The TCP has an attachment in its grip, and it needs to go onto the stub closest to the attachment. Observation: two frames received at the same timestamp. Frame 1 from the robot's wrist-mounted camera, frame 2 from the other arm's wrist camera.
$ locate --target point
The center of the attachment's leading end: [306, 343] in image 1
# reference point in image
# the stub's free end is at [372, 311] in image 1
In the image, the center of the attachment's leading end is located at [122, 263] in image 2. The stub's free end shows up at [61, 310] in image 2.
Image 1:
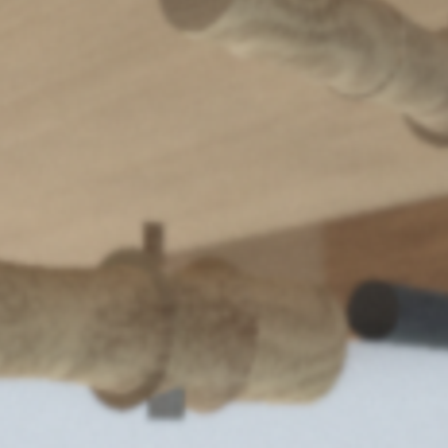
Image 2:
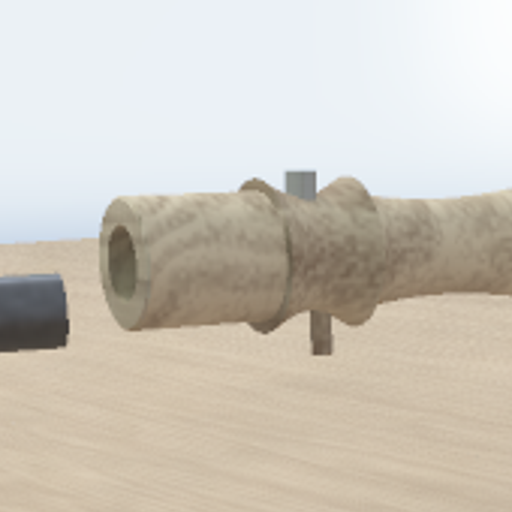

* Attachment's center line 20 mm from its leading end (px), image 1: [153, 331]
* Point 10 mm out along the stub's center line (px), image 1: [318, 303]
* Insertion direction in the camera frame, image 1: [0.72, 0.00, 0.70]
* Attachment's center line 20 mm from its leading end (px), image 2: [317, 253]
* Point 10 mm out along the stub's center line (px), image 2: [173, 303]
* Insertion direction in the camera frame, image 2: [-0.90, 0.09, -0.43]
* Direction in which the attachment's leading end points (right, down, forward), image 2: [-0.81, 0.10, -0.58]
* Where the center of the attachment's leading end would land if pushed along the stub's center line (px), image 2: [51, 268]
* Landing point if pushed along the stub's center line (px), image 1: [340, 347]
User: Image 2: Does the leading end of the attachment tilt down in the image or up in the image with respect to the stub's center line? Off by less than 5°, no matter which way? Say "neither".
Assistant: neither
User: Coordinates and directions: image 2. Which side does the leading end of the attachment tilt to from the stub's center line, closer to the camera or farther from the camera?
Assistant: Closer
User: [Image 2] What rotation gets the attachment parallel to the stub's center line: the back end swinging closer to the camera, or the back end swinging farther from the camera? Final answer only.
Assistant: Closer
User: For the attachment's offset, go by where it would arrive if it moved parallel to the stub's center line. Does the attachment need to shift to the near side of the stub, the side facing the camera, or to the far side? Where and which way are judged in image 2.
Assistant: near
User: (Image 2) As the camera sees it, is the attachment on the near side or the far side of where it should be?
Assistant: the far side
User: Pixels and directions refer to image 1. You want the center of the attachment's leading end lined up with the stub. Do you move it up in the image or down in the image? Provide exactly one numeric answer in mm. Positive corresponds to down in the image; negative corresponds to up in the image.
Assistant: -4.1
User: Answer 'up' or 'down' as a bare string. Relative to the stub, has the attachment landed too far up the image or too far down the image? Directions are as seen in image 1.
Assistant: down
